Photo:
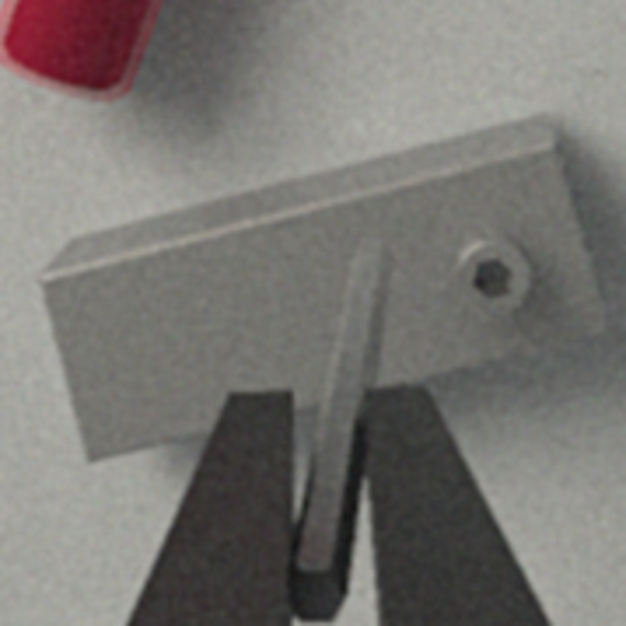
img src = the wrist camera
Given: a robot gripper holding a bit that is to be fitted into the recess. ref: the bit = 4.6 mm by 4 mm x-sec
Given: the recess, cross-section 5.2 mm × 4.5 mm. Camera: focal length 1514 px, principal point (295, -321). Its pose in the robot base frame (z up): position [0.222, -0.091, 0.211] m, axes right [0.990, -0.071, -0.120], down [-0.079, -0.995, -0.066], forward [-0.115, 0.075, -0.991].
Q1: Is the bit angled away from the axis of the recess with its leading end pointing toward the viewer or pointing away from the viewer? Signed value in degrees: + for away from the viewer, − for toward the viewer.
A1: 0
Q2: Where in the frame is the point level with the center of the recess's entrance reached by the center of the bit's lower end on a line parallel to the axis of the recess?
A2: (379, 230)
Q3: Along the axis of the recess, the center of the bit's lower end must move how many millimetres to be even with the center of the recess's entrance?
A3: 10 mm
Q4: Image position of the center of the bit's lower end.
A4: (374, 254)
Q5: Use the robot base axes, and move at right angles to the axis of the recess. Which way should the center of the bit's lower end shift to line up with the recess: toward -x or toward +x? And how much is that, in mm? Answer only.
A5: +x, 13 mm
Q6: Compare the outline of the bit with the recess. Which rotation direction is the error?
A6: Clockwise
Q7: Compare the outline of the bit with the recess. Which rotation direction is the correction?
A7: Counterclockwise
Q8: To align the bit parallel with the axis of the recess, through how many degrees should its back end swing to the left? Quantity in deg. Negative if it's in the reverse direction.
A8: 1
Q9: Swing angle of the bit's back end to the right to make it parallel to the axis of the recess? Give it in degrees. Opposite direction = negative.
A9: -1
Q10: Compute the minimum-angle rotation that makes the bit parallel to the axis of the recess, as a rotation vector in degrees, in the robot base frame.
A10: [-1, -1, 0]
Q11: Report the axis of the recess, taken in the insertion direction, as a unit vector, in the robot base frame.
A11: [0.00, 0.00, -1.00]
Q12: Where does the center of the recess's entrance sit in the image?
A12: (493, 278)
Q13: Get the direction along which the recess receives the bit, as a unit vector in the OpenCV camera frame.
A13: [0.12, 0.07, 0.99]
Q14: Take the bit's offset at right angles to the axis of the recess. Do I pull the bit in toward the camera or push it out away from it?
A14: Push it out away from the camera, 4 mm.
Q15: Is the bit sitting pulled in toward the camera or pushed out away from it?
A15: Pulled in toward the camera, 4 mm.
